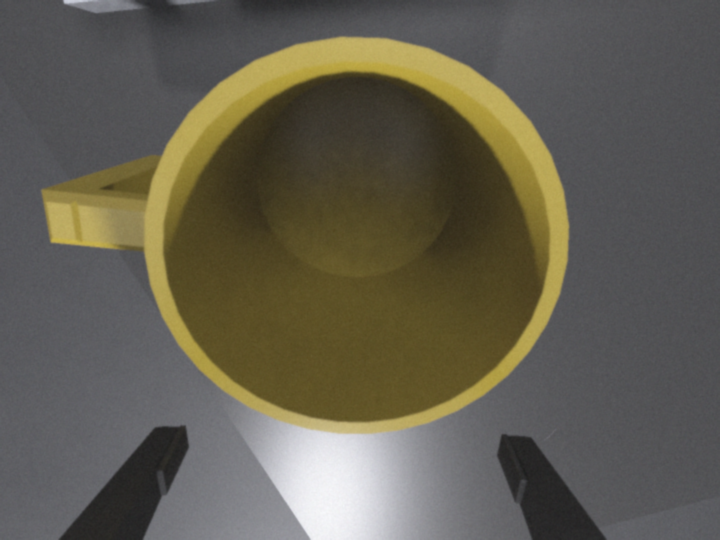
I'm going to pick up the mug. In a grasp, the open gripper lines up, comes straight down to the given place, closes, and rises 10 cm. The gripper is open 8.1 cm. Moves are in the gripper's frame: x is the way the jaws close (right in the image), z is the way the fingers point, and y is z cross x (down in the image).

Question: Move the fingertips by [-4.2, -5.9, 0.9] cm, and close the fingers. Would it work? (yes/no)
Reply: yes
